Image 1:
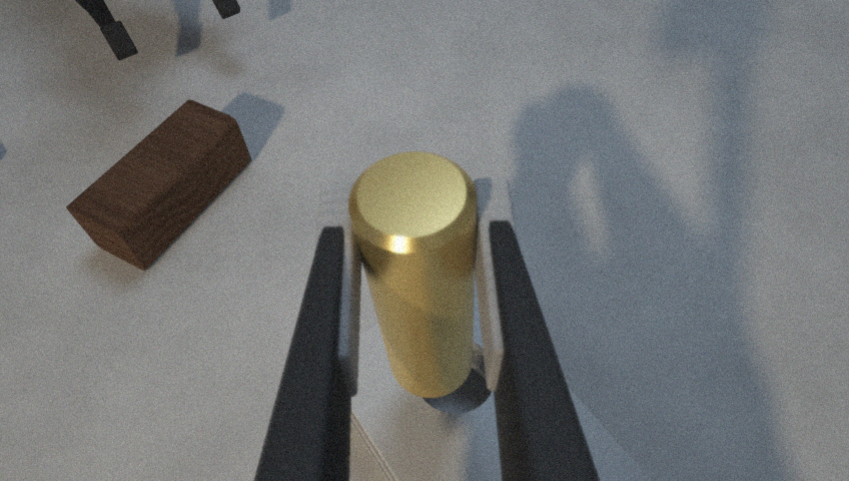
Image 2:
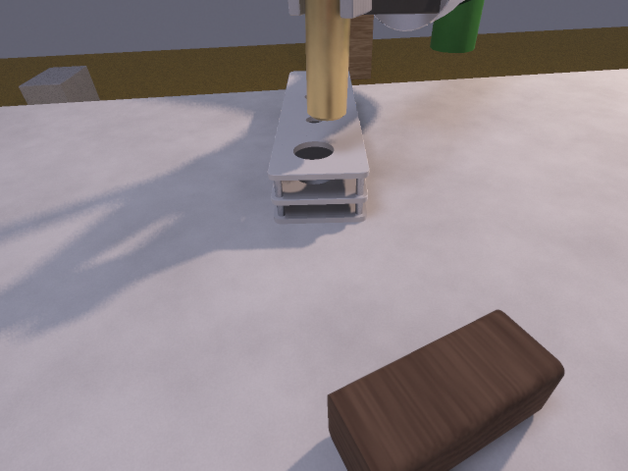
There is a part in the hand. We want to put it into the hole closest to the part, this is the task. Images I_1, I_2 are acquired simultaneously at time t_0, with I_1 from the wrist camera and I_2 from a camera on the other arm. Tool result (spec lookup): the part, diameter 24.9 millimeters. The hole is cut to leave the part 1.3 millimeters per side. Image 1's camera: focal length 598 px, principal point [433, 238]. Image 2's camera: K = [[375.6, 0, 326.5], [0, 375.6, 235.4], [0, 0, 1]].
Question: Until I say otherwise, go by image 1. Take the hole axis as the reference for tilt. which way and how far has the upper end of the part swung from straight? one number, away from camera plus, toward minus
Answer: -2°
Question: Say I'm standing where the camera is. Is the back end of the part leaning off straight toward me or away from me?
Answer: Toward
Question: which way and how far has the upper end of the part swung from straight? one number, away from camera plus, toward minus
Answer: -2°
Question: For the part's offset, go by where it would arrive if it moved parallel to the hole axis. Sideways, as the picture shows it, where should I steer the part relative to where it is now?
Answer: Further right
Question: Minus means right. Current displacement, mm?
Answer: 7.4 mm
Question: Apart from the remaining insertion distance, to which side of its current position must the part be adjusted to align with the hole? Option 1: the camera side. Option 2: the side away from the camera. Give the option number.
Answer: 2
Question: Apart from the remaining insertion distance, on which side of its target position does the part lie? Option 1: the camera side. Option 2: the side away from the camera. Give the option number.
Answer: 1
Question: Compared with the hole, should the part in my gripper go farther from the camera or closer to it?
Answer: It should go farther from the camera.
